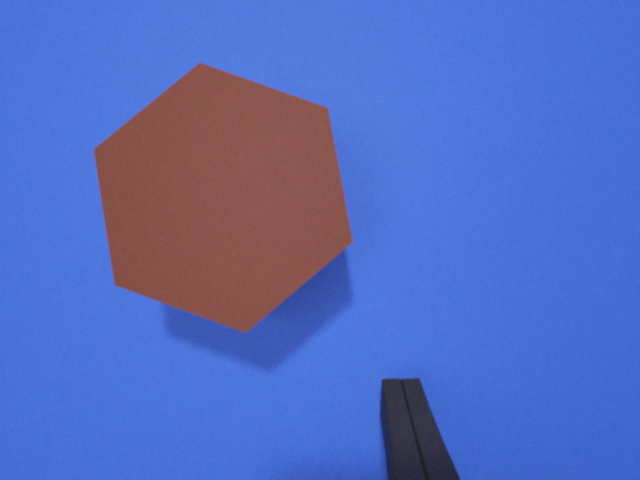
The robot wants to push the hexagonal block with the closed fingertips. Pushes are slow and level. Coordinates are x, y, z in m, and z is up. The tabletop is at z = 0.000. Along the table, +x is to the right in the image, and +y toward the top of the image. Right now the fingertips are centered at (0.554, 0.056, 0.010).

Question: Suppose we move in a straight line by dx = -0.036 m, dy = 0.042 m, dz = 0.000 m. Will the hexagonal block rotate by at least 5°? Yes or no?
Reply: No
